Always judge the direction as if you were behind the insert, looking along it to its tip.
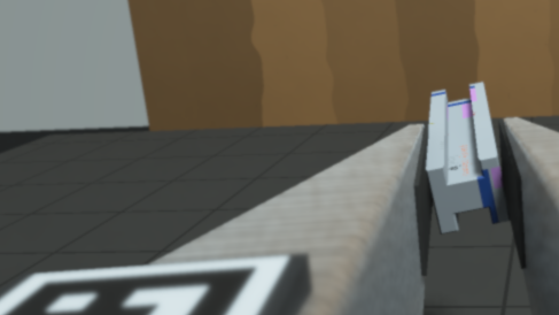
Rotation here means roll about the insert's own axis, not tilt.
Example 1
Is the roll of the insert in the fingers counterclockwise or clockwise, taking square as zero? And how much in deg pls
8 degrees counterclockwise
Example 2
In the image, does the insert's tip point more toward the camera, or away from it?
away
